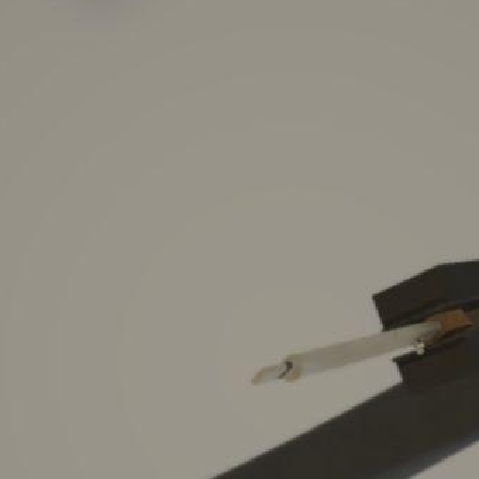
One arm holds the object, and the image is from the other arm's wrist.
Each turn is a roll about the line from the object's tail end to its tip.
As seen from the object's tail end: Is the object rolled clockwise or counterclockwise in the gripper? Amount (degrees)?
19 deg clockwise
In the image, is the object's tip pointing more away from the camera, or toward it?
Toward
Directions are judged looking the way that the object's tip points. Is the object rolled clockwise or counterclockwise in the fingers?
Clockwise
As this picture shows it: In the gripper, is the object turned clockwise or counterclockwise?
Counterclockwise
